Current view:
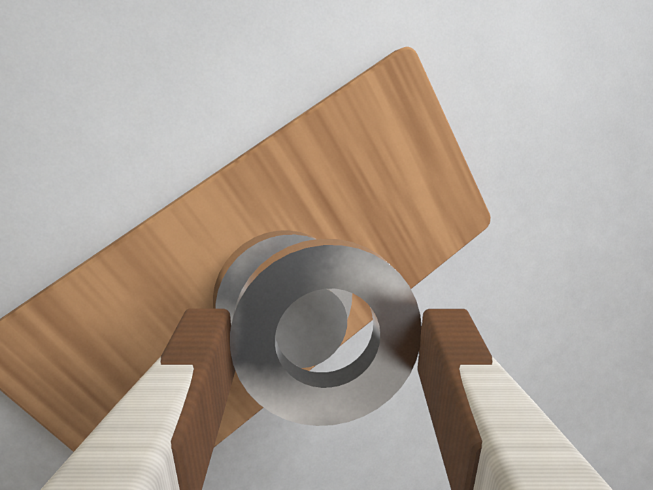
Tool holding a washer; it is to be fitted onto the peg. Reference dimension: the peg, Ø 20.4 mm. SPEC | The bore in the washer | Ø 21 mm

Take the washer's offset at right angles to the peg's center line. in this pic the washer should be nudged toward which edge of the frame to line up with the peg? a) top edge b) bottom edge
b
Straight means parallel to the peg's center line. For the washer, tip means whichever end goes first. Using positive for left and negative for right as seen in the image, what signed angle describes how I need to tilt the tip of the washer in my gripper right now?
13°
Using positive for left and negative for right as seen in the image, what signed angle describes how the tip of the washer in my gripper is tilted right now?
-13°
